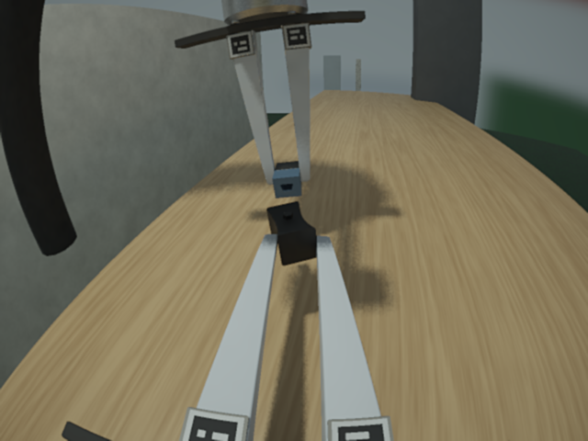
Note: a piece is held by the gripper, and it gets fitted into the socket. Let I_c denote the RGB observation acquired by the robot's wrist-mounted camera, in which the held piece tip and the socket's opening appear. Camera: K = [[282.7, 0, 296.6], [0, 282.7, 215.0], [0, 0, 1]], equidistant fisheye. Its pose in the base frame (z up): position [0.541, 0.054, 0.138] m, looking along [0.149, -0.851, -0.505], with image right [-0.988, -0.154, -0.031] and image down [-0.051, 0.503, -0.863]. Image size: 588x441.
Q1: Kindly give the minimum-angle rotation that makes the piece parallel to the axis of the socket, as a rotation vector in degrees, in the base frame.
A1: [-2, 0, -16]
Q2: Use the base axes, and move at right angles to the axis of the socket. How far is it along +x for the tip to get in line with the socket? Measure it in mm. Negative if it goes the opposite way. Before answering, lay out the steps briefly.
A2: Move right ≈ 2.6 mm, along [-0.97, -0.12, -0.19]
Move to the far side ≈ -4.0 mm, along [0.19, 0.03, -0.98]
x: 2.6 × -0.97 + -4.0 × 0.19 = -3.3 mm
=> -3.3
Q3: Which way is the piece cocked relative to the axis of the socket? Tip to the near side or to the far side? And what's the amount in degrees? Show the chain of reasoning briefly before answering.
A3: Tip at x=279, y=207
30 mm back along its center line: x=291, y=231
If it were straight, that would be at x=275, y=235
The difference has a component of 4.3 px to the near side
At about 1.57 px/mm, that's 4.3 / 1.57 = 2.7 mm
Its tail end leans asin(2.7 / 30) = 5° that way, so its tip points to the far side
=> 5° to the far side
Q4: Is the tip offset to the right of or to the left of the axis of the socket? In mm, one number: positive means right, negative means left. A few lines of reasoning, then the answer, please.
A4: Tip at x=279, y=207, socket at x=287, y=187
Gap along the axis ≈ 22.5 mm
Pushed straight in, it lands at x=282, y=192
Its miss has a component of 3.7 px left
Scale that way ≈ 1.46 px/mm
Offset = 3.7 / 1.46 = 2.5 mm
=> -2.5
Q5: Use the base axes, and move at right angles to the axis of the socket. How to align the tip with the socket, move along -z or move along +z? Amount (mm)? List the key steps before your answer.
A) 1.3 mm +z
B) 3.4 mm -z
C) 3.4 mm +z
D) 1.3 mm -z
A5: Move right ≈ 2.6 mm, along [-0.97, -0.12, -0.19]
Move to the far side ≈ -4.0 mm, along [0.19, 0.03, -0.98]
z: 2.6 × -0.19 + -4.0 × -0.98 = 3.4 mm
=> C
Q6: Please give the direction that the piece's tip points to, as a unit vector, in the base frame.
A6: [0.40, -0.92, -0.04]
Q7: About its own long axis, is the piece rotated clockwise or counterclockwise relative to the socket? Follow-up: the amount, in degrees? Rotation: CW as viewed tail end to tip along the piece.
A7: 0°
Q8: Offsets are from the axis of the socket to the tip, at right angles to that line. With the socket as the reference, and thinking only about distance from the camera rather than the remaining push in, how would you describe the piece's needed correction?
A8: Closer to the camera
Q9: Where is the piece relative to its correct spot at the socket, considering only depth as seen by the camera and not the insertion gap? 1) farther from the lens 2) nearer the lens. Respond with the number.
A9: 1
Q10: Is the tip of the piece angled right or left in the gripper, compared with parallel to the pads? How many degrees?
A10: 16° left
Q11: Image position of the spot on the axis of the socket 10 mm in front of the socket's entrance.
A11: x=286, y=193
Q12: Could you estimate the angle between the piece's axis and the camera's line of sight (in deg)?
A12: 28
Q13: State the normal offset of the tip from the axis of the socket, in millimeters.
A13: 4.7
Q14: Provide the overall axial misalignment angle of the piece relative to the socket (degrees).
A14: 16
